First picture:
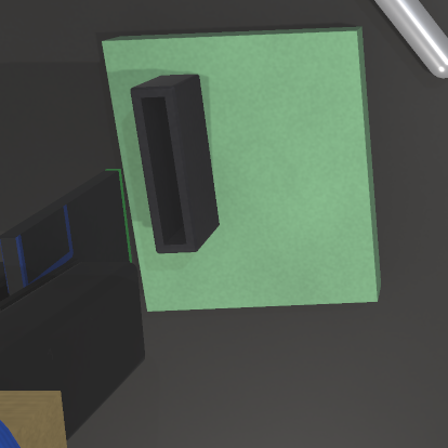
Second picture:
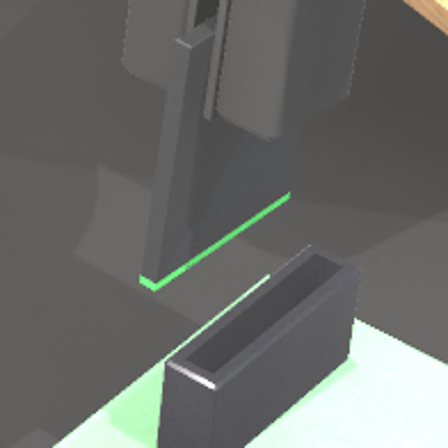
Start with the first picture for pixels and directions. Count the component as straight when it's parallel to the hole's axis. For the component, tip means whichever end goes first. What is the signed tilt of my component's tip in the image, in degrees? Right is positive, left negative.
-2°
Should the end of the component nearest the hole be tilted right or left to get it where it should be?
right
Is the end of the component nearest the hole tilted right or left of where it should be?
left
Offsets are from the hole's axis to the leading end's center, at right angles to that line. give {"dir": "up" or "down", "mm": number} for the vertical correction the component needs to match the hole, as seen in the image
{"dir": "up", "mm": 8}
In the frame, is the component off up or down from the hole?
down
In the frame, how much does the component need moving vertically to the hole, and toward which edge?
8 mm, toward the top edge
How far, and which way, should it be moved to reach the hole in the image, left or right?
3 mm right
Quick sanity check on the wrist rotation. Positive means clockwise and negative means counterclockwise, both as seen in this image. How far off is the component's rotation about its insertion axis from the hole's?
2°
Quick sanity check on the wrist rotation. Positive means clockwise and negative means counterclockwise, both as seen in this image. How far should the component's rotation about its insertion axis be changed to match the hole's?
-2°
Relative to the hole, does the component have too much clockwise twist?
Yes.
